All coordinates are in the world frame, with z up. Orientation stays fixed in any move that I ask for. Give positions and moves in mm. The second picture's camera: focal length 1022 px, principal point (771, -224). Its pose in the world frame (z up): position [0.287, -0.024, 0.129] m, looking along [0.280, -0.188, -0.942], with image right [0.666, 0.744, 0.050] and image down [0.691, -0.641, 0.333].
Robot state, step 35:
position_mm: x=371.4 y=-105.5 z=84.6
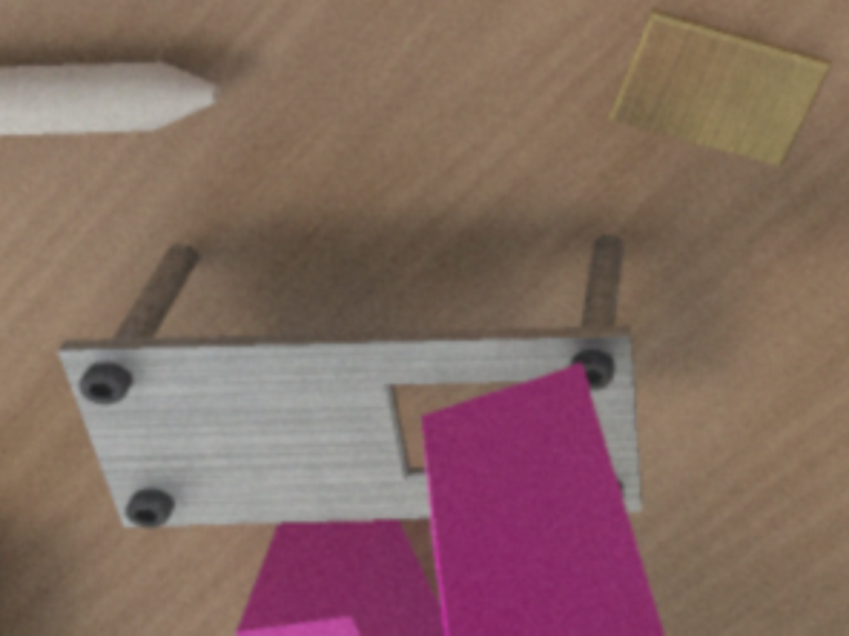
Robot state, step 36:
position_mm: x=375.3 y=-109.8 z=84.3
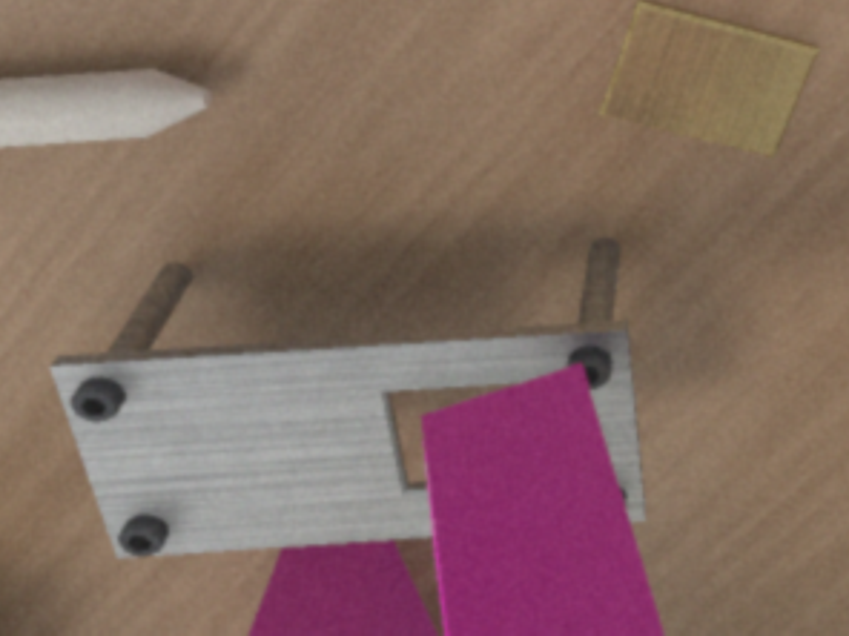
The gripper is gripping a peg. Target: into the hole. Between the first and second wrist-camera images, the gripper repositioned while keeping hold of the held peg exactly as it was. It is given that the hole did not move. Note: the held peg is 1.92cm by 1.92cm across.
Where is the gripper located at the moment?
x=375.3 y=-109.8 z=84.3

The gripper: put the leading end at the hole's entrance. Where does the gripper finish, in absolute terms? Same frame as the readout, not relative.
x=381.3 y=-128.8 z=69.8

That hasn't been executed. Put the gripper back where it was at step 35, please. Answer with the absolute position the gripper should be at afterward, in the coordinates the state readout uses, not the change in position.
x=371.4 y=-105.5 z=84.6
